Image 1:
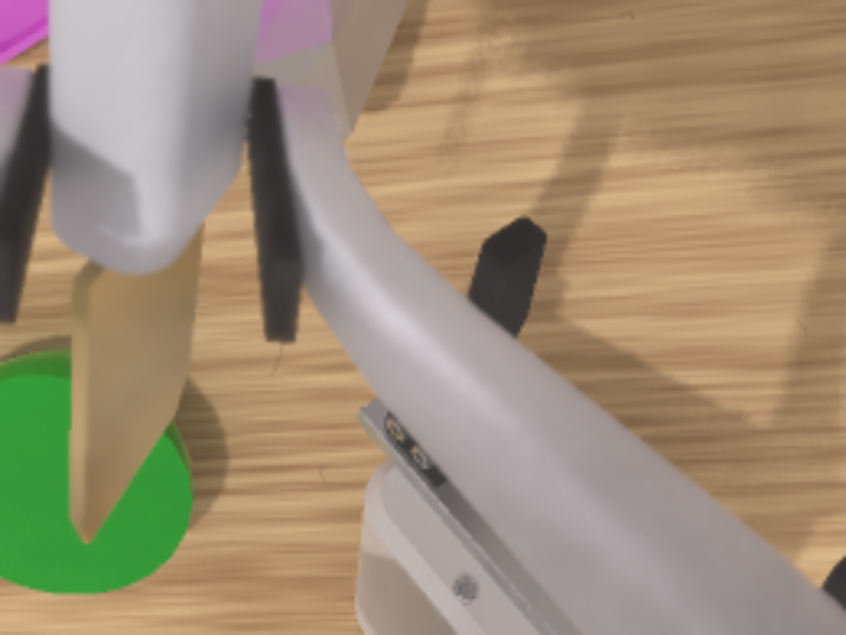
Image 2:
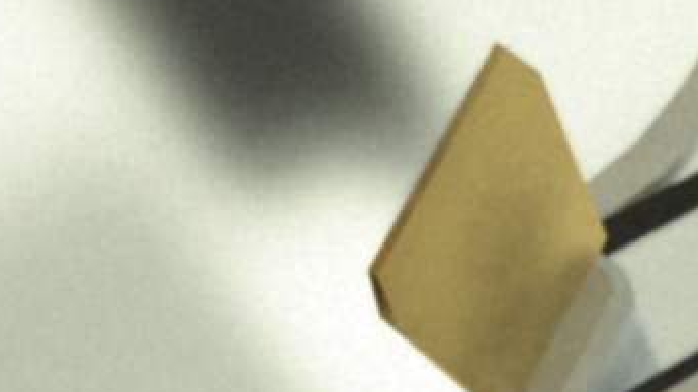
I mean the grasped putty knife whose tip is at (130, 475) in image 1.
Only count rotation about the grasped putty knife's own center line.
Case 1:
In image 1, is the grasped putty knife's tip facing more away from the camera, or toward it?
away
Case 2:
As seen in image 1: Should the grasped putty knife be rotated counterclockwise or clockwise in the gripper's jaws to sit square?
counterclockwise
